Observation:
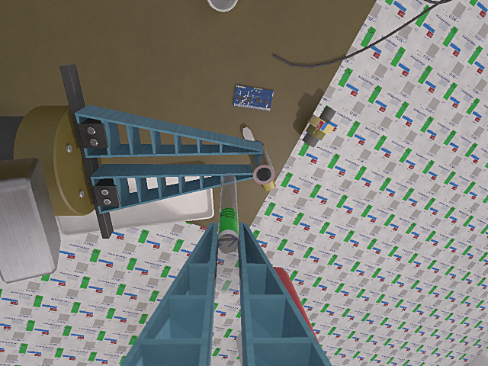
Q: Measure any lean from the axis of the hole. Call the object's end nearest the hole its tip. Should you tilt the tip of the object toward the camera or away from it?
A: toward
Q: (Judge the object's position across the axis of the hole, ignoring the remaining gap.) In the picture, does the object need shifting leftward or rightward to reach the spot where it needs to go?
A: It needs shifting rightward.
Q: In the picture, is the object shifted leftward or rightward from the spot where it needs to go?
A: It's shifted leftward.
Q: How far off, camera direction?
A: 6.4 mm too close to the camera.
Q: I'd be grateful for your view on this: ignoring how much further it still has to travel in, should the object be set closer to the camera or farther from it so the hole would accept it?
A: farther
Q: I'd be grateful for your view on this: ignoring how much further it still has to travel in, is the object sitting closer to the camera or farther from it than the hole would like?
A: closer
